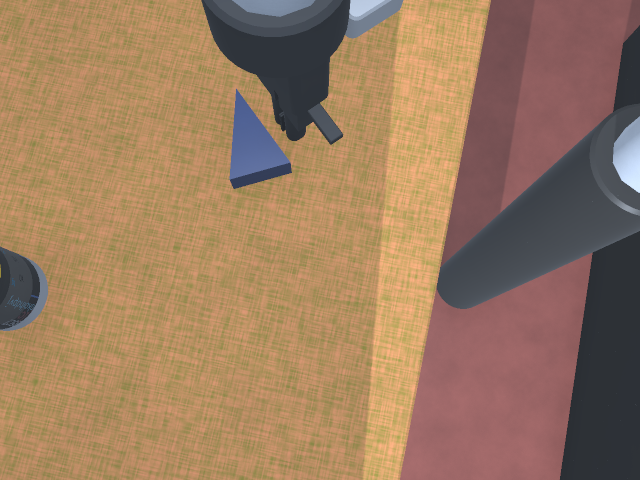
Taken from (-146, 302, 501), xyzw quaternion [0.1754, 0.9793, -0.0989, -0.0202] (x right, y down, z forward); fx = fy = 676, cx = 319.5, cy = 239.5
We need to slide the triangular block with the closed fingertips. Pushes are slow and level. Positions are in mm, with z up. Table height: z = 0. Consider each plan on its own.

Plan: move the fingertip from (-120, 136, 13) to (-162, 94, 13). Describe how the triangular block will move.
It slides, and turns clockwise by about 15° (seen from above).

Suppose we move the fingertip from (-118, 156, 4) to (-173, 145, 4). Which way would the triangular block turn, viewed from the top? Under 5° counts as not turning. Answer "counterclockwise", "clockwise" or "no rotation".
counterclockwise

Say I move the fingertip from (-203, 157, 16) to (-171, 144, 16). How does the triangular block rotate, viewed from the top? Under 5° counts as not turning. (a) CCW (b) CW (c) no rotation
b
